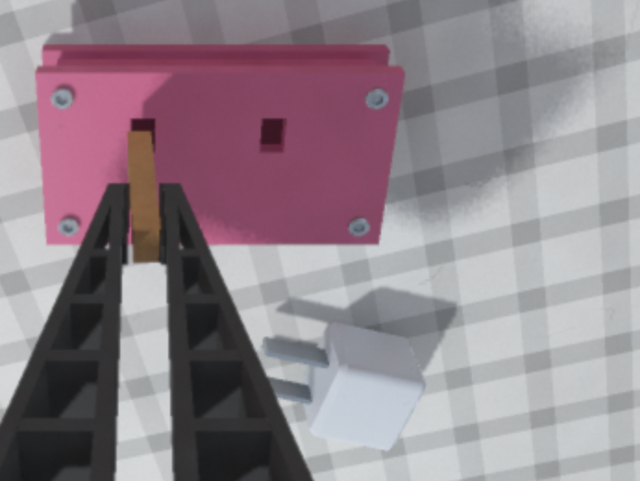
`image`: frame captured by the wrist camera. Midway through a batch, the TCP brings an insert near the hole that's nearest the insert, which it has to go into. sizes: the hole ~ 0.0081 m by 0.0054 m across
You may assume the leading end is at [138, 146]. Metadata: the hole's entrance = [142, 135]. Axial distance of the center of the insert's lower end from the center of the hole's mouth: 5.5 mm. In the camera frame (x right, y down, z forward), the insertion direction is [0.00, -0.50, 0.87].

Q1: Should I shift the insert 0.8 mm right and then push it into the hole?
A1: Not yet. Tilt the insert's tail end 3 degrees left and 4 degrees closer to the camera, pivoting on its leading end. Then make that move, and push it straight in.
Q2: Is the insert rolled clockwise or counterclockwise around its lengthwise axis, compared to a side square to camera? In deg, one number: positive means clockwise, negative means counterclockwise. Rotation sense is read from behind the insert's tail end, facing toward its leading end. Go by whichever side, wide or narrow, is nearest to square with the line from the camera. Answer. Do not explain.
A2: +4
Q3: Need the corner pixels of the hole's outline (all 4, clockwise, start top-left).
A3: [130, 118], [155, 118], [155, 152], [130, 152]
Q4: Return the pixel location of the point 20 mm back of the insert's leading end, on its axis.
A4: [142, 197]
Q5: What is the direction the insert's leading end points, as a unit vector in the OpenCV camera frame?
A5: [-0.04, -0.56, 0.83]
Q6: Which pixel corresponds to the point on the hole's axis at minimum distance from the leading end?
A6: [142, 146]
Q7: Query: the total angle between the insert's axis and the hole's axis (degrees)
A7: 5
